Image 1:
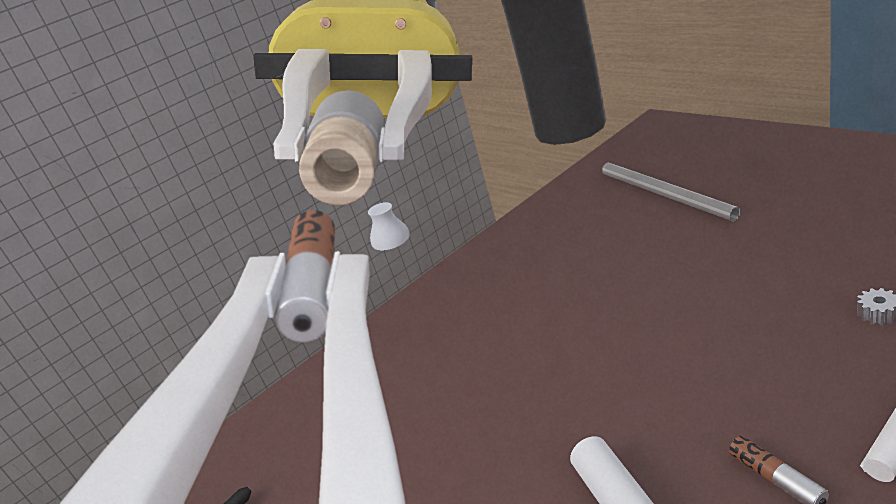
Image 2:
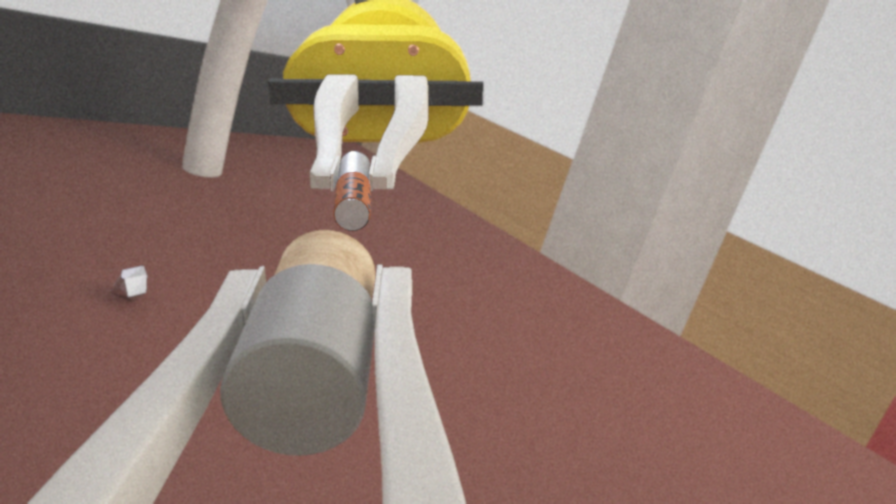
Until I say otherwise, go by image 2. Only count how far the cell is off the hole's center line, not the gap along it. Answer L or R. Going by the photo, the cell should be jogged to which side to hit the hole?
L

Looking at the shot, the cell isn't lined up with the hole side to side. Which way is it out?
Right

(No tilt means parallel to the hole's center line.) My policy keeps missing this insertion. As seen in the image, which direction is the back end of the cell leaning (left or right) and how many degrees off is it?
Left, 4 degrees

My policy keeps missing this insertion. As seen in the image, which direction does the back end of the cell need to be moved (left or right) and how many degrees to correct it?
Right, 4 degrees

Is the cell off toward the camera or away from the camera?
away from the camera

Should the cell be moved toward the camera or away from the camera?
toward the camera

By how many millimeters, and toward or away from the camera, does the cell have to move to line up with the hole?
0.8 mm toward the camera.

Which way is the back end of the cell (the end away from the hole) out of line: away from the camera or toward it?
Away from the camera

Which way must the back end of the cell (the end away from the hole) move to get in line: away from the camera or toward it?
Toward it
